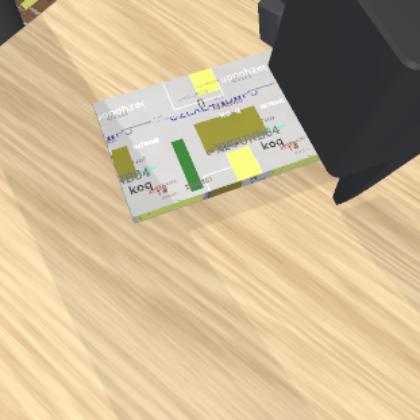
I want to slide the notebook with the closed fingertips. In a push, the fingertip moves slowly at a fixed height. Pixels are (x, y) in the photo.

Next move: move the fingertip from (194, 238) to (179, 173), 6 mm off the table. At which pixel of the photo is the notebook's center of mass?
(209, 130)

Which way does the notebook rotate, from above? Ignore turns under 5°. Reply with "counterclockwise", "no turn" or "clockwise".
clockwise
